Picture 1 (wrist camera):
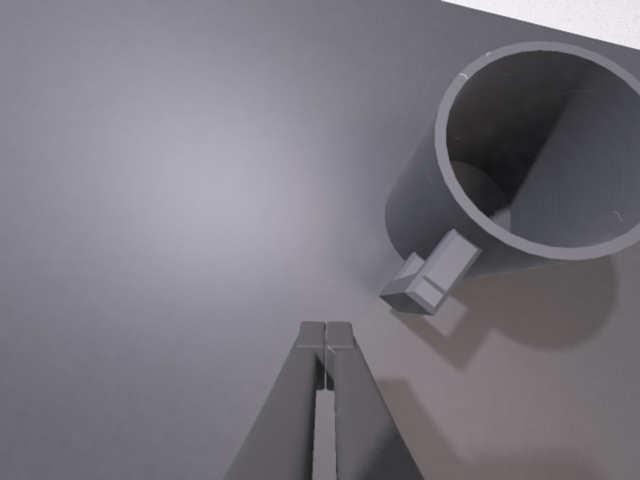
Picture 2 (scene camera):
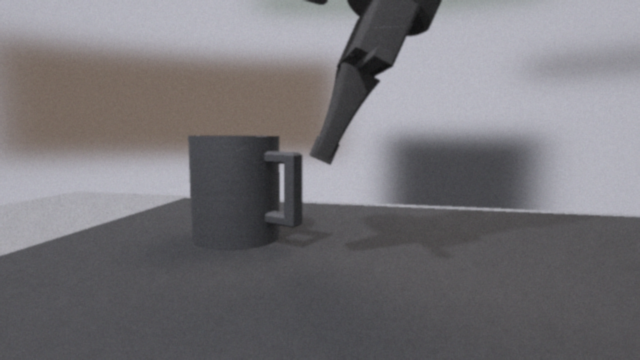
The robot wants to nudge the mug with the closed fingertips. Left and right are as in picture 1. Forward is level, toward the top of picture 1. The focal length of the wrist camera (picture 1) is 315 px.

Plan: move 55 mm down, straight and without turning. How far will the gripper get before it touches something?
All the way

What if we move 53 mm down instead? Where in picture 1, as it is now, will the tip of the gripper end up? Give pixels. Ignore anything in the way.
[326, 328]

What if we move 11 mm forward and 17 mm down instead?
[325, 305]

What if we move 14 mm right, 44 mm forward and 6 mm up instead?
[366, 207]

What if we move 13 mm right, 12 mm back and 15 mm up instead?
[373, 394]
